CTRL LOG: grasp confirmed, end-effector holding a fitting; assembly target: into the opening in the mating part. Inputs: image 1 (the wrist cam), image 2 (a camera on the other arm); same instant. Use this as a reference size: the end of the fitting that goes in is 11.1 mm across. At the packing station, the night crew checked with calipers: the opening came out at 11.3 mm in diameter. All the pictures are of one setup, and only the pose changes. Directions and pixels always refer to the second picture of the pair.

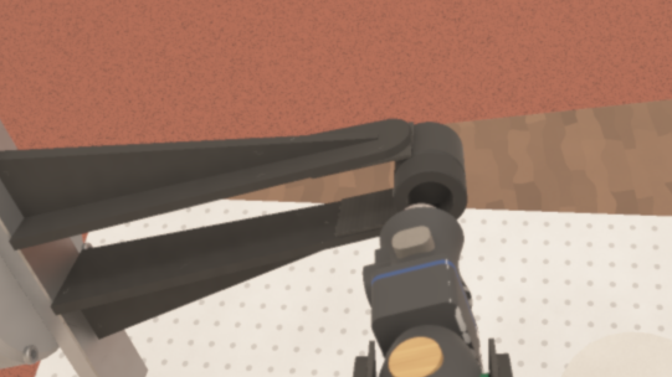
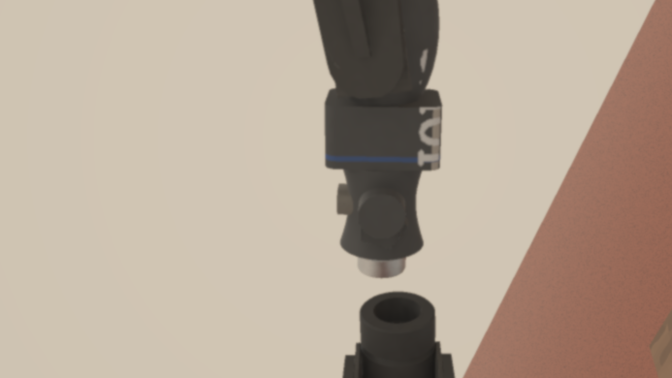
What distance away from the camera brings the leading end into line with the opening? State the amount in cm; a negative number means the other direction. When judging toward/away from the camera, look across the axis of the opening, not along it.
+0.15

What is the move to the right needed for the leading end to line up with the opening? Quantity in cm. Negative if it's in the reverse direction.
+0.34
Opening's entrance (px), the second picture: [397, 310]

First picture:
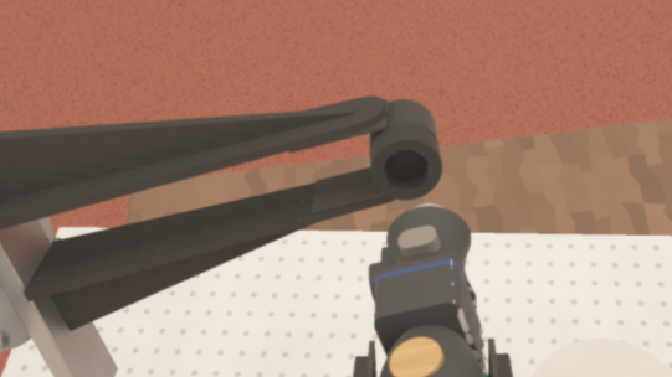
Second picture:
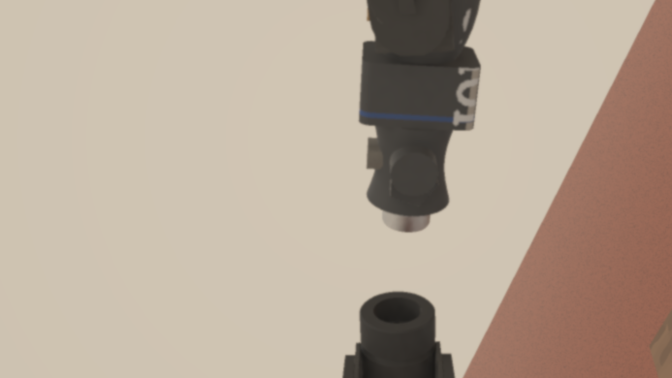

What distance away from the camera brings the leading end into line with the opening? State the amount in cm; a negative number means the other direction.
-0.35

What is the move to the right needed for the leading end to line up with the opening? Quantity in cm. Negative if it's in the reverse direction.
-0.24
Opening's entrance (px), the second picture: [397, 310]

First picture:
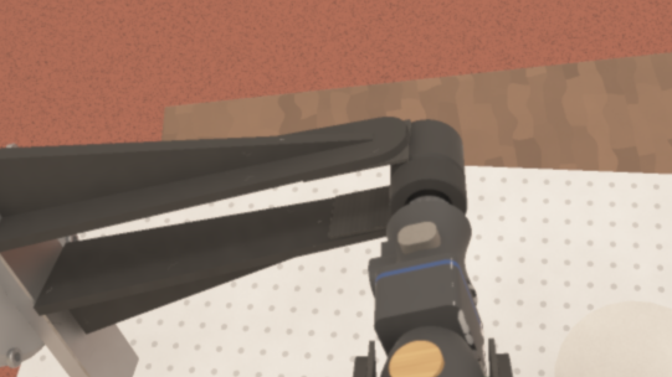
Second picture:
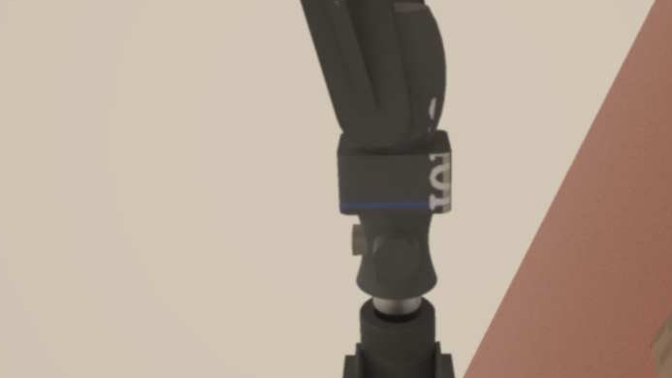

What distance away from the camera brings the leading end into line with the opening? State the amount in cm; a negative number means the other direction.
0.00

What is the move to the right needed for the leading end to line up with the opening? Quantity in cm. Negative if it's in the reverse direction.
0.00
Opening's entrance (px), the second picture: [397, 310]

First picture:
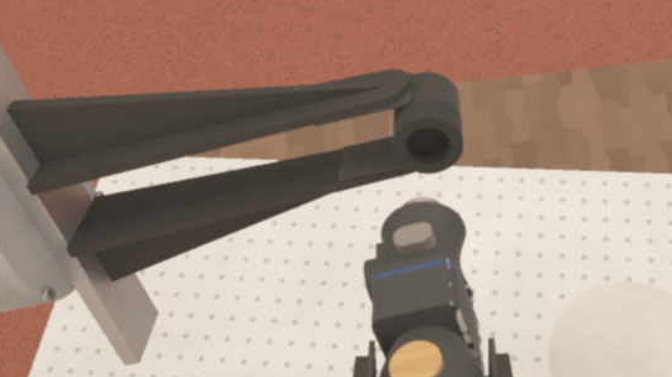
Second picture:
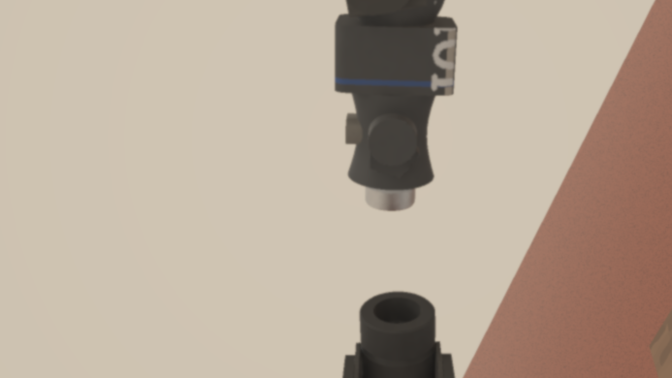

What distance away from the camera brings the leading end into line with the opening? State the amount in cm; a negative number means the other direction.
+0.15

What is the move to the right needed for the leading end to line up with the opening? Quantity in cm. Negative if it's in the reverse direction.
+0.11
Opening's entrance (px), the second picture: [397, 310]

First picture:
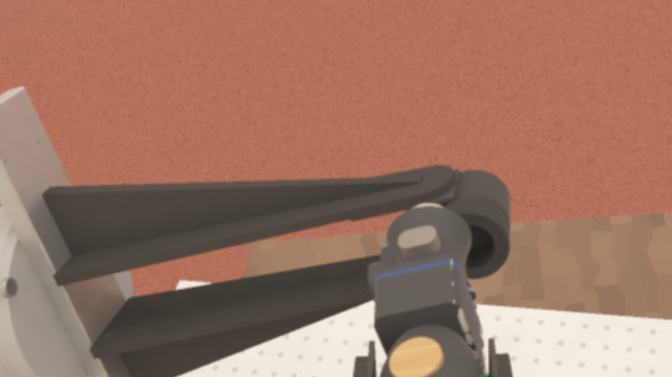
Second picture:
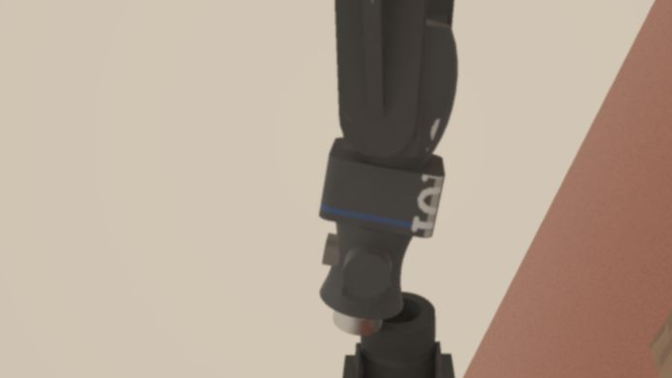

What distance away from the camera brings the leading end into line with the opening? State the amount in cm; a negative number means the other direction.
+0.68

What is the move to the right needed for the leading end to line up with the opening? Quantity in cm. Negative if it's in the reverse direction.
+0.94
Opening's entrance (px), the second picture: [397, 310]
